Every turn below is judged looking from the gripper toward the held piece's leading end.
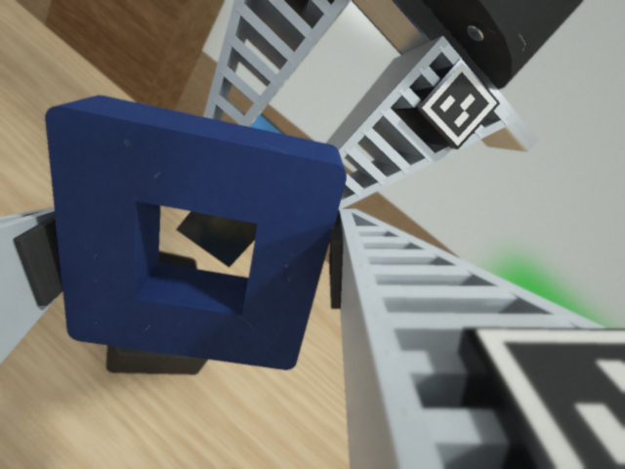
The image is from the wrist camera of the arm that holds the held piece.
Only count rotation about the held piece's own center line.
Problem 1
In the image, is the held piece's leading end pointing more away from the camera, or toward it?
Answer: Away

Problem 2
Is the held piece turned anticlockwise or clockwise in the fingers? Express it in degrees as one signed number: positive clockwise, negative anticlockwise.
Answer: +12

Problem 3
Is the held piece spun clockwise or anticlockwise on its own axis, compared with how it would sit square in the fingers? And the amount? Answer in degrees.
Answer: Clockwise, 12 degrees
